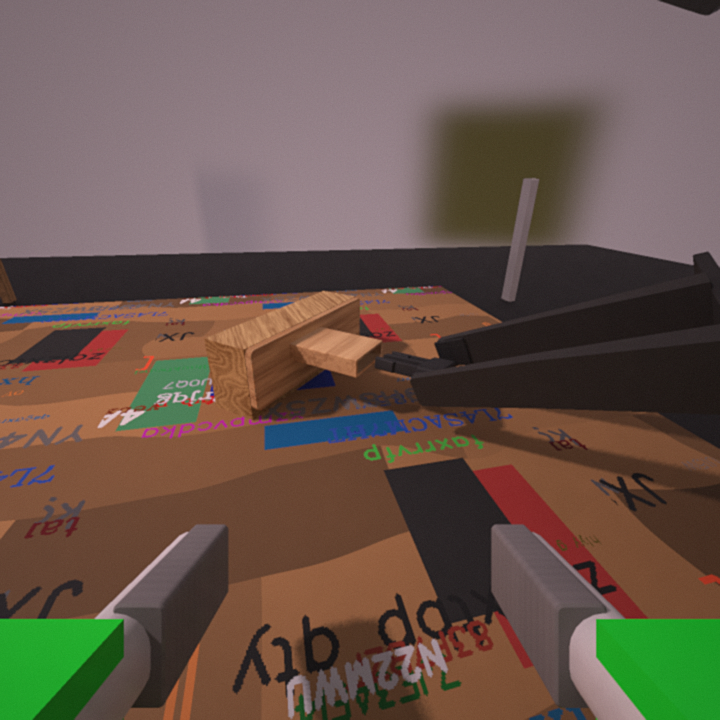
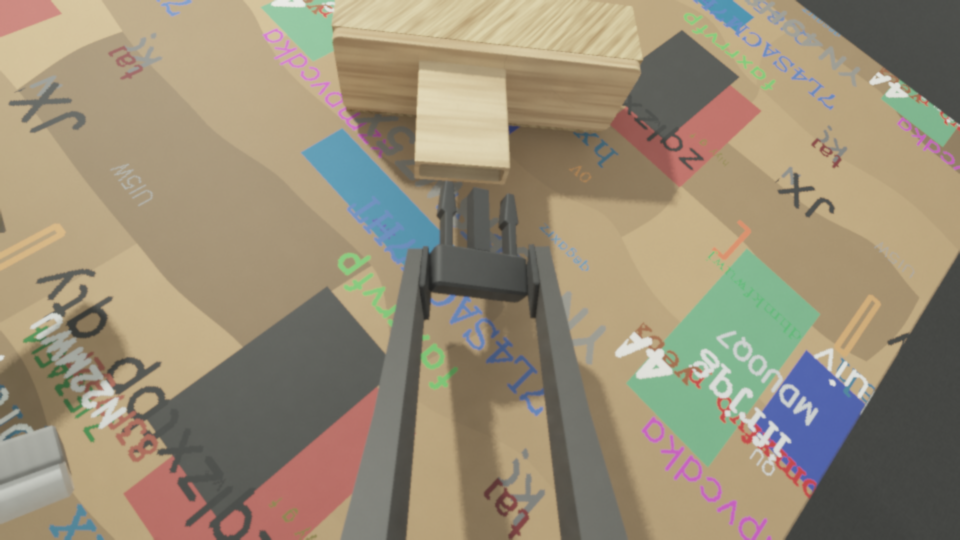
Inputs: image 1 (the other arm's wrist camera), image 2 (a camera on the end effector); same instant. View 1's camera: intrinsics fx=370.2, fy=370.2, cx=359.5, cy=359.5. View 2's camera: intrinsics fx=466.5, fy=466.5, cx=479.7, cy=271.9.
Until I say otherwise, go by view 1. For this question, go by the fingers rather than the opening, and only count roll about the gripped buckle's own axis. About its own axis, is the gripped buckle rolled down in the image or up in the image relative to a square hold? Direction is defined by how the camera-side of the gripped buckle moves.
Up

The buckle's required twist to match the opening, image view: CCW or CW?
CCW

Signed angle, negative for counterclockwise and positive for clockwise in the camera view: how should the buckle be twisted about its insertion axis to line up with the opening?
-14°

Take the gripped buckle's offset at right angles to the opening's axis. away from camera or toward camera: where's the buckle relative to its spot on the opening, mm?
away from camera, 6 mm

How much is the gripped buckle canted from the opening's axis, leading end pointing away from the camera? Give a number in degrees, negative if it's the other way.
0
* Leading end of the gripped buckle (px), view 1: (384, 359)
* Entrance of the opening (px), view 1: (369, 358)
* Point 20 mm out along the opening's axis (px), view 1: (400, 365)
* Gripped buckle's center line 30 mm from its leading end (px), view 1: (431, 370)
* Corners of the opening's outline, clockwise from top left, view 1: (357, 361), (381, 343), (380, 354), (357, 374)
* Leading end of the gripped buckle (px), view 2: (477, 192)
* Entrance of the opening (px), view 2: (461, 173)
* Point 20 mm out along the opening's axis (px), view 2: (461, 220)
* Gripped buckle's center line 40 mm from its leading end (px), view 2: (479, 294)
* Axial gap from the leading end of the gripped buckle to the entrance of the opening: 7 mm
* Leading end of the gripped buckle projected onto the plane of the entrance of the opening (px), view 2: (477, 176)
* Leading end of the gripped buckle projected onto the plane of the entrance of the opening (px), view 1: (374, 356)

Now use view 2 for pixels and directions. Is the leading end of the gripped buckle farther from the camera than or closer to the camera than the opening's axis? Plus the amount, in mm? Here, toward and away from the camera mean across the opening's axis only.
Farther, 2 mm

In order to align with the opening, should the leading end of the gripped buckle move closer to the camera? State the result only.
Yes
